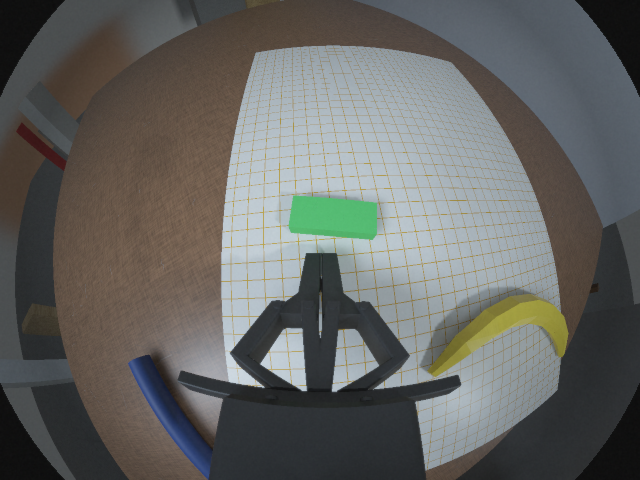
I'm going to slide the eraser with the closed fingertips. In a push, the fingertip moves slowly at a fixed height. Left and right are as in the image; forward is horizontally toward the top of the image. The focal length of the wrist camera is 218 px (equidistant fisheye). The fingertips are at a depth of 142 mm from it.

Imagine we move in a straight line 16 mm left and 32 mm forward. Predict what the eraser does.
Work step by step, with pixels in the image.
The push goes from [321, 261] to [298, 215].
In the image, it goes mostly up.
The center of mass is at [333, 217].
The push's line passes left of the center of mass.
Pushing up, left of the center of mass, turns it clockwise.
Answer: It slides, and turns clockwise by about 25° (seen from above).
